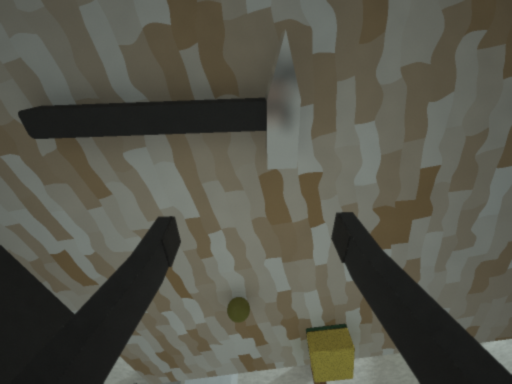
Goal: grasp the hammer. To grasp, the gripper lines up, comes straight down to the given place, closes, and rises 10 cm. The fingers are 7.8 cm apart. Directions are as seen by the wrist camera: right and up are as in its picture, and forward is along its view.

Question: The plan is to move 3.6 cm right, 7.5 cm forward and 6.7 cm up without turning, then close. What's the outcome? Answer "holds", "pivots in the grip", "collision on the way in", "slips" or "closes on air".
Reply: closes on air

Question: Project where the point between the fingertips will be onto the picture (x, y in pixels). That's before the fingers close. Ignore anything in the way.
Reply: [298, 132]
